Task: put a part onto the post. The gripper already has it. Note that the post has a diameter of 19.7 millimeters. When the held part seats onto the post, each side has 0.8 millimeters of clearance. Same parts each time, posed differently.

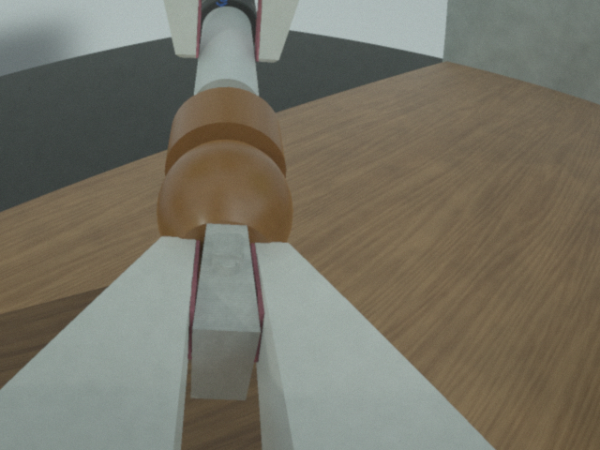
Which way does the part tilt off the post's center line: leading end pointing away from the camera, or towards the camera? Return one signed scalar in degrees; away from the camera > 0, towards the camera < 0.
0

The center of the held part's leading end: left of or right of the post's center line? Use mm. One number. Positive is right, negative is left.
0

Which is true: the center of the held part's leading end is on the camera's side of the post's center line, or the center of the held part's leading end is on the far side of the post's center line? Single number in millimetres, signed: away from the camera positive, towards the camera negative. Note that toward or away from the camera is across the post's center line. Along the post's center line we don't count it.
0

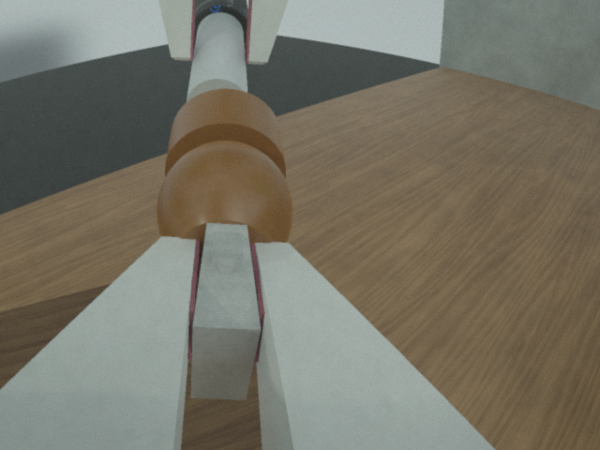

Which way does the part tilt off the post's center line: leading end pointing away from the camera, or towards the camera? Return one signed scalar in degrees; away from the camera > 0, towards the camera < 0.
0

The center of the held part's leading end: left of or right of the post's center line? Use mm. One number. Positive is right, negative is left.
3

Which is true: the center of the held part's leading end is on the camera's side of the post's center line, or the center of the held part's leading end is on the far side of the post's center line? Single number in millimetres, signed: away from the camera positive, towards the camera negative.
-5

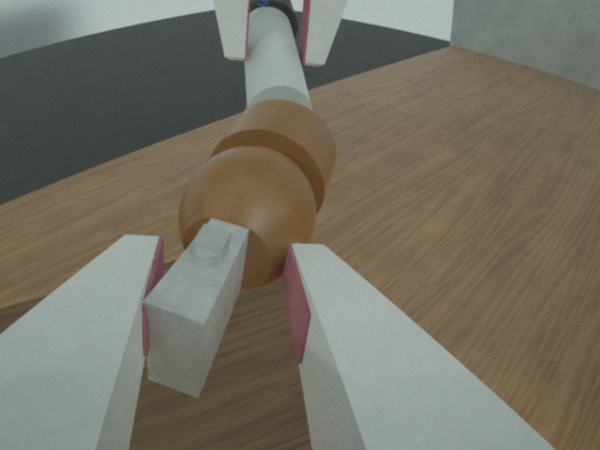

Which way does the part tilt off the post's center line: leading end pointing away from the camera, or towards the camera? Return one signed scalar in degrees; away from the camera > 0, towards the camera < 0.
9

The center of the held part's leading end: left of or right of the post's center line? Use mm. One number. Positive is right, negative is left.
-1

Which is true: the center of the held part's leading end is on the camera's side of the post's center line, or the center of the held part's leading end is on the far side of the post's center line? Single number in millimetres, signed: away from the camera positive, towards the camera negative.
-2

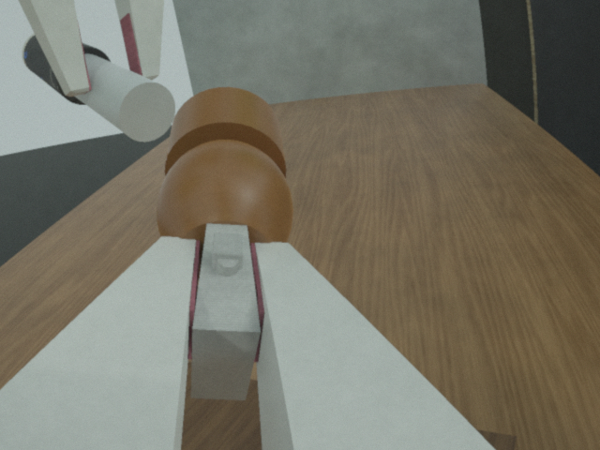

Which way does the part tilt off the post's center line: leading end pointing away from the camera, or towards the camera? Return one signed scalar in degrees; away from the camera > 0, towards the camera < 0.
20

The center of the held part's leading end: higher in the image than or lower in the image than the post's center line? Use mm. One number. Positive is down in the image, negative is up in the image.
-5

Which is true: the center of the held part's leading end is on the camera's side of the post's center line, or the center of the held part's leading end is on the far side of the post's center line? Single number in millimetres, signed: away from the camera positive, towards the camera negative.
6

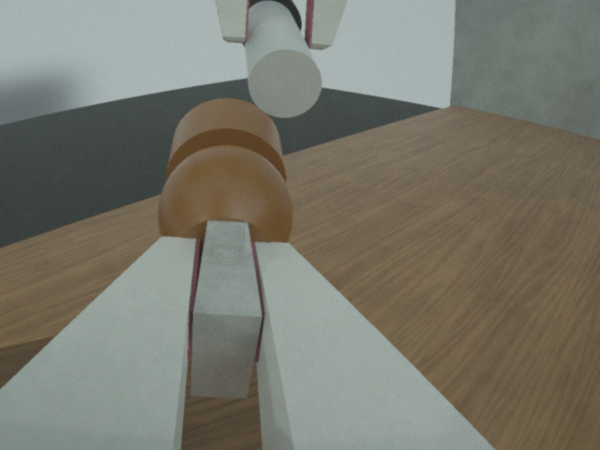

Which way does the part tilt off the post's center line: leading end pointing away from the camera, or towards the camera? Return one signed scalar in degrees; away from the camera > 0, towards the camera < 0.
-1

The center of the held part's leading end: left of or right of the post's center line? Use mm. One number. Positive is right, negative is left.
-18

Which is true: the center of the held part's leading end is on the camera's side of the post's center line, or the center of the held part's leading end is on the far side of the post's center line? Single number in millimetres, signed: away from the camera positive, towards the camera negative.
15

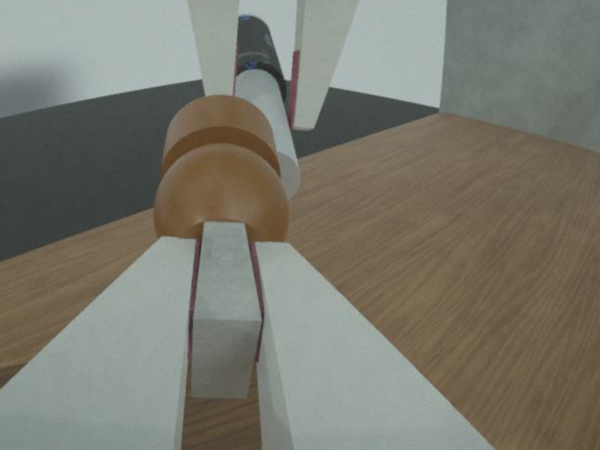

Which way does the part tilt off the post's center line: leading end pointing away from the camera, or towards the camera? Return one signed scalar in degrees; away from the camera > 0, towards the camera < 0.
-2

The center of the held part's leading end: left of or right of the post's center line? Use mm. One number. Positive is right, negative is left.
-12

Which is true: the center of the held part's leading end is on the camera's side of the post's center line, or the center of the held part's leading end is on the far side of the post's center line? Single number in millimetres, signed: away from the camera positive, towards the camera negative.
-13

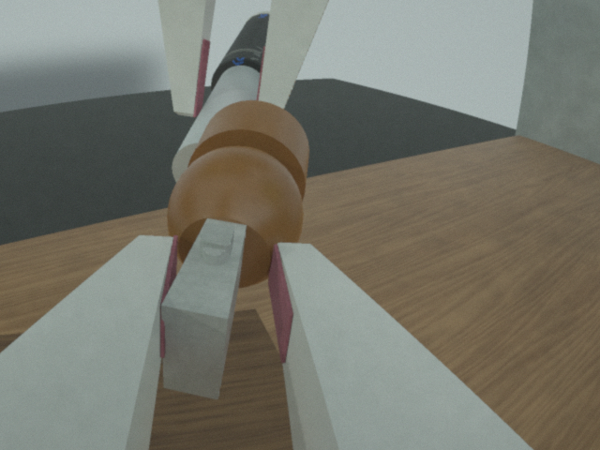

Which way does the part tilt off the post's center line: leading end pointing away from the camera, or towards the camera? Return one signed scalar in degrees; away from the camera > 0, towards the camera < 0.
0

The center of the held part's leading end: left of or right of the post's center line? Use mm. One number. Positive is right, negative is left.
11

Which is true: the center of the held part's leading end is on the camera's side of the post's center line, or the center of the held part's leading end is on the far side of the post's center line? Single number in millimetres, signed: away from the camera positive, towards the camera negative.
-14

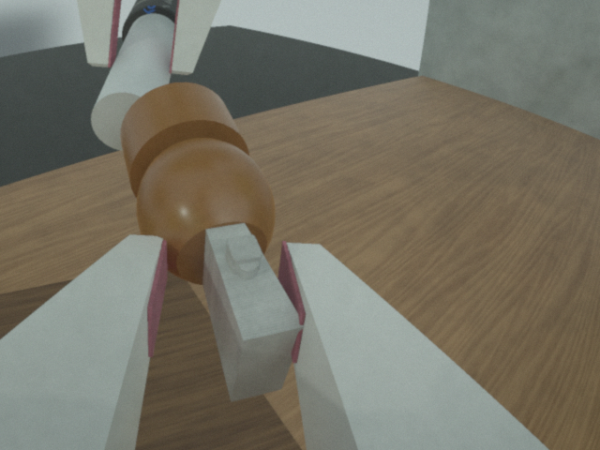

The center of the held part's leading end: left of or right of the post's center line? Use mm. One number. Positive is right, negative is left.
14

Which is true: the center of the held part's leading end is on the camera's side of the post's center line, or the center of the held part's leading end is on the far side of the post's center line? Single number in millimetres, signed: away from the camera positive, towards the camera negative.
-7
